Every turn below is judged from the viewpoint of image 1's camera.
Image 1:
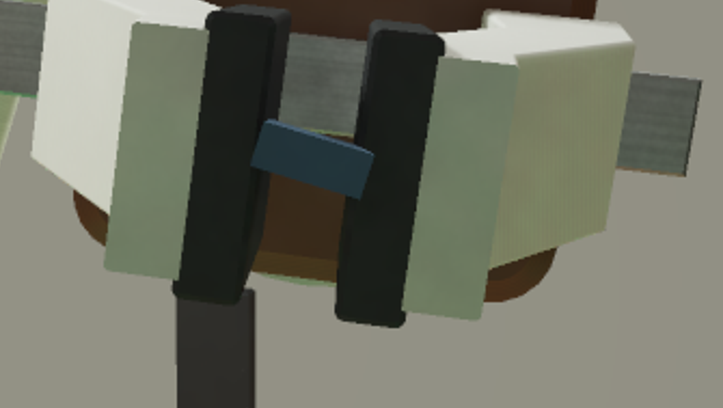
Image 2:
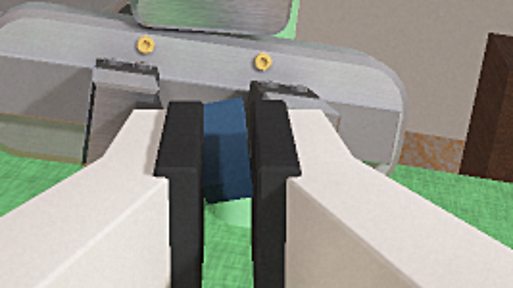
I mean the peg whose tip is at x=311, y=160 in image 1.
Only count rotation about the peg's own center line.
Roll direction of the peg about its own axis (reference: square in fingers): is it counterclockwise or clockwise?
Clockwise

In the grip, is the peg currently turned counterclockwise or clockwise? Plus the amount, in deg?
Clockwise, 10°

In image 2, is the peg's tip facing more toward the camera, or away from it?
Away

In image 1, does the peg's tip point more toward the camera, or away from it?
Toward
